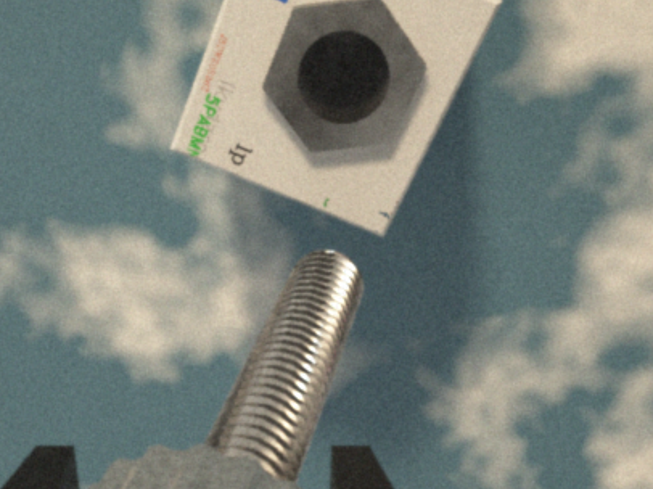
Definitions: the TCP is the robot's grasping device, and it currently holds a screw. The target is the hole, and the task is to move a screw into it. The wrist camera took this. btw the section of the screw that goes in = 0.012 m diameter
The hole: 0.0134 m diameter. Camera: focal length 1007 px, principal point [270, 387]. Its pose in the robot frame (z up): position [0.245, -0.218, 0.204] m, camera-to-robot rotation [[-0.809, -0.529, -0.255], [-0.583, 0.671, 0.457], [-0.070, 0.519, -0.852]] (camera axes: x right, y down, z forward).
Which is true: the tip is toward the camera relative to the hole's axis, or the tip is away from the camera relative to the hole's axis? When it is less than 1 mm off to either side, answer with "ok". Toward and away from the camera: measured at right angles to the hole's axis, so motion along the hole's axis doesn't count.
away

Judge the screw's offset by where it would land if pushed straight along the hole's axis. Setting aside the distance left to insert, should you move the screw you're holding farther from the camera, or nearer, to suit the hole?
Nearer

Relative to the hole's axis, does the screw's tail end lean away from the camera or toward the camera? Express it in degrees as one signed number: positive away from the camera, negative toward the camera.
0

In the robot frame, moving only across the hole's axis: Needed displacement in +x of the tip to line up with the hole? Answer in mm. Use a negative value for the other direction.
17.0

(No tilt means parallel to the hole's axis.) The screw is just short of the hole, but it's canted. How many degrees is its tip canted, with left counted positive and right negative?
-9°

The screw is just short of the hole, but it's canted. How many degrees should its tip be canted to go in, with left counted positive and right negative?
+9°

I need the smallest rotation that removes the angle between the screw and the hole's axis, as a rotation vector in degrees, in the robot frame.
[5, -7, 0]

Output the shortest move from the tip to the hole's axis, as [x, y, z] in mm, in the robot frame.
[17.0, -26.0, 0.0]
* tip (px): [327, 282]
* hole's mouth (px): [343, 78]
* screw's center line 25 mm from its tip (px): [294, 359]
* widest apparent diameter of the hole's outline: 94 px
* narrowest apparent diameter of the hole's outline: 91 px
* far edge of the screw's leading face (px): [325, 314]
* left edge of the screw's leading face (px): [291, 278]
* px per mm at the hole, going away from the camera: 7.0
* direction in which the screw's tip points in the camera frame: [0.23, -0.51, 0.83]
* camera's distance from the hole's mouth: 15.4 cm

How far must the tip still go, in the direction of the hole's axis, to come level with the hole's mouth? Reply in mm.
Can't tell exactly when looking along the axis: probably 1 to 17 mm. A look from the side would help.
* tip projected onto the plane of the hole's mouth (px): [327, 272]
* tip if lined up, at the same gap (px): [343, 84]
